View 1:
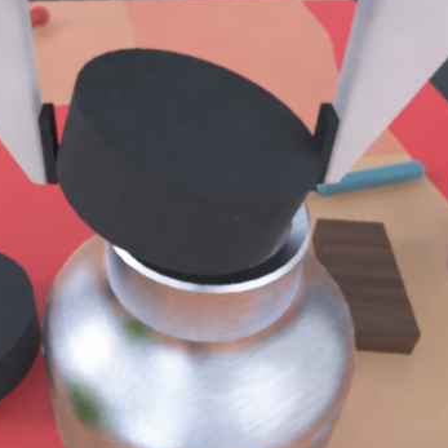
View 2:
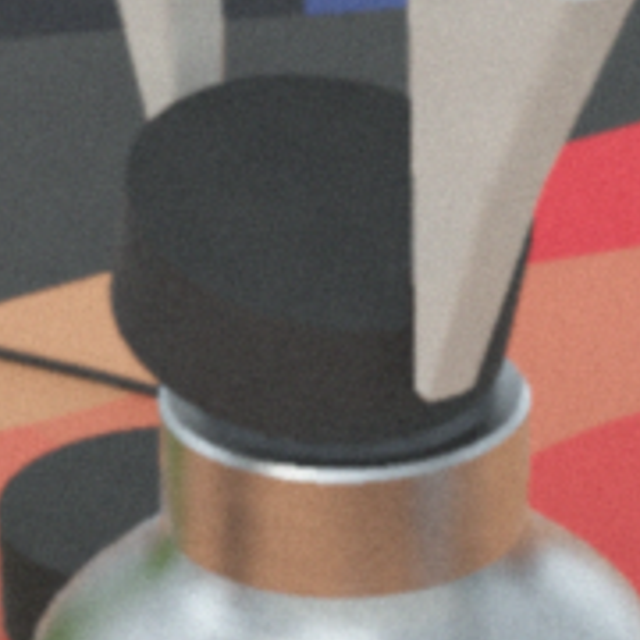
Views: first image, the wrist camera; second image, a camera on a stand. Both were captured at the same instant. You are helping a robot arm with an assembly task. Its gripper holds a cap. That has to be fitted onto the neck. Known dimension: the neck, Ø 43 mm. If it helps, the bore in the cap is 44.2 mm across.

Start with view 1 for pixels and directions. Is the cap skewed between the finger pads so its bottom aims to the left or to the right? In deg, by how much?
Left, 17°

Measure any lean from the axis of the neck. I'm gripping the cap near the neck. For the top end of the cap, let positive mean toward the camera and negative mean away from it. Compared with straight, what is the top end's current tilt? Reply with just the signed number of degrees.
-3

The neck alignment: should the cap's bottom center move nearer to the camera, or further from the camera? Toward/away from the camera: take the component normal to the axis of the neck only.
Further

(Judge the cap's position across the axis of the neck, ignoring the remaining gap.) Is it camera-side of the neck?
Yes.

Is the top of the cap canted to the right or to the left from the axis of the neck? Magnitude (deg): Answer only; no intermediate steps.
Right, 17°

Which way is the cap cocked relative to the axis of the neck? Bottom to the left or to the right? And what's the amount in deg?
Left, 17°

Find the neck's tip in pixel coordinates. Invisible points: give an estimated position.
(206, 208)

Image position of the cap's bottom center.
(171, 183)

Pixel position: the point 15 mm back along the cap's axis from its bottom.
(197, 123)

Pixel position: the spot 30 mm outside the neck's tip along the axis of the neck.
(218, 81)

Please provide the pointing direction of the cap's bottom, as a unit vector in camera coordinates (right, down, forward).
[-0.29, 0.75, 0.59]

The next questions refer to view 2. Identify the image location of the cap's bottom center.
(309, 312)

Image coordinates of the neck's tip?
(344, 388)

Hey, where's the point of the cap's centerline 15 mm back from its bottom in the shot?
(328, 211)

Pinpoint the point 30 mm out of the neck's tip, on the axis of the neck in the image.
(342, 149)

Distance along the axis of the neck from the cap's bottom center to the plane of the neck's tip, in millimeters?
6.8 mm

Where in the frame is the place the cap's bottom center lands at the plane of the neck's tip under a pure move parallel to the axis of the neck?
(310, 365)

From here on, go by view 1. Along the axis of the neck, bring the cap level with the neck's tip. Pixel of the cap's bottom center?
(170, 209)
